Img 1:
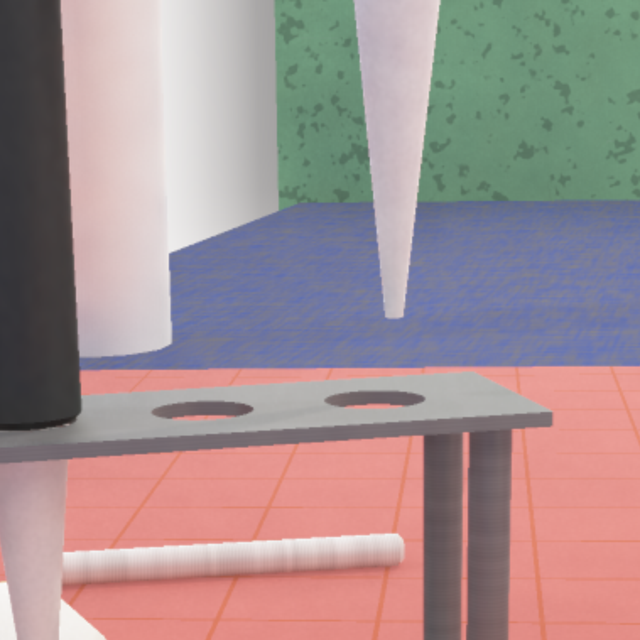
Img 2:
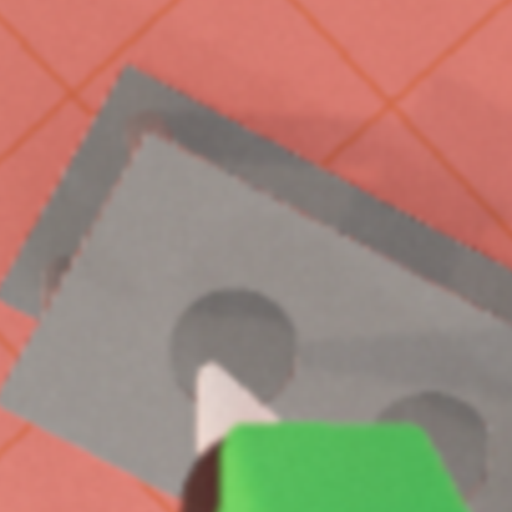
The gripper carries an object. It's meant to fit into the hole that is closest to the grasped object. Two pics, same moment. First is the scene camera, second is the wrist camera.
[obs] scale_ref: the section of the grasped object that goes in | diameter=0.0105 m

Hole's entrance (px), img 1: (374, 399)
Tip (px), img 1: (394, 316)
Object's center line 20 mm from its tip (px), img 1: (395, 140)
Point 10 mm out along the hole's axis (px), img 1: (374, 313)
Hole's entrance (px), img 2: (233, 350)
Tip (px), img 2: (210, 375)
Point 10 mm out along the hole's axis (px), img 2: (244, 381)
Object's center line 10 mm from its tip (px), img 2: (223, 404)
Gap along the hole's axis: 9.4 mm
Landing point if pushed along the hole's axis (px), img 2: (202, 347)
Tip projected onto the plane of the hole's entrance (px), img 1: (394, 396)

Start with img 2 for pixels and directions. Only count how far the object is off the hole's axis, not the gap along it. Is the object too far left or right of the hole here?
left

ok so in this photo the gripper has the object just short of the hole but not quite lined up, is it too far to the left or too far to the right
too far to the left

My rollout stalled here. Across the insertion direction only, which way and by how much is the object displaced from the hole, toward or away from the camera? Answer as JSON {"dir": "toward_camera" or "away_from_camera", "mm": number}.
{"dir": "toward_camera", "mm": 1.2}

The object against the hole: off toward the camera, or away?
toward the camera

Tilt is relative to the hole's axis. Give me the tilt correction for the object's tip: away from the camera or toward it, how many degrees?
Toward the camera, 2°

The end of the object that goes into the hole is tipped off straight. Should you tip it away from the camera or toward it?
toward

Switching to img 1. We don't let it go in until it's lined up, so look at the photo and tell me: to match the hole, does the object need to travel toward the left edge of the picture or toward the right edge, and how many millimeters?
Toward the left edge, 2.3 mm

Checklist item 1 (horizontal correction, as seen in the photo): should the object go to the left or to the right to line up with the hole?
Left

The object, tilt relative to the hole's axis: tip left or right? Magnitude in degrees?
1 degree left
